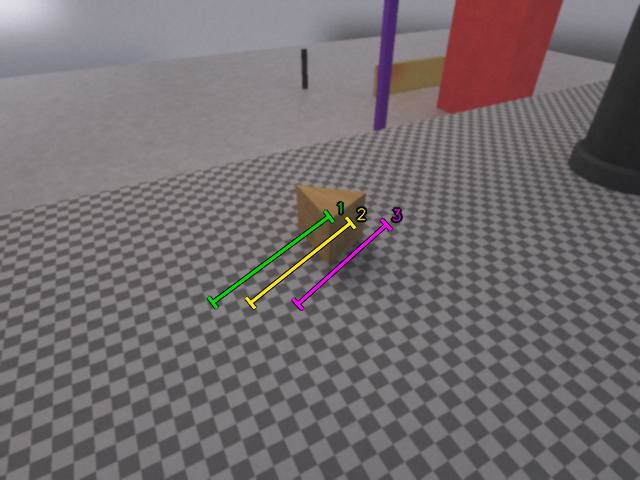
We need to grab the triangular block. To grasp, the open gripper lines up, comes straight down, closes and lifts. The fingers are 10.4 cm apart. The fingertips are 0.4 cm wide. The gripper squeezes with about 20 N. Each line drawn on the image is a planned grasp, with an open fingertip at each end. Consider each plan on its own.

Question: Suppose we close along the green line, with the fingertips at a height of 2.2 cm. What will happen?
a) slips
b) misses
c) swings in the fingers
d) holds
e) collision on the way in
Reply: e

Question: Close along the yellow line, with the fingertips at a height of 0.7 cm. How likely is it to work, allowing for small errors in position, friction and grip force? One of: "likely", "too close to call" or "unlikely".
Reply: likely
